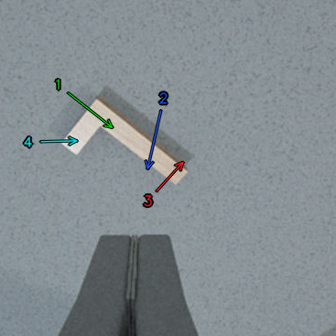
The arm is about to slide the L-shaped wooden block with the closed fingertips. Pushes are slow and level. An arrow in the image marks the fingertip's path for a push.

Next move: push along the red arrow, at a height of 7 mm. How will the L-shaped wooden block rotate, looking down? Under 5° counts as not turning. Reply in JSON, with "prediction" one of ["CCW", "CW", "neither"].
{"prediction": "CCW"}
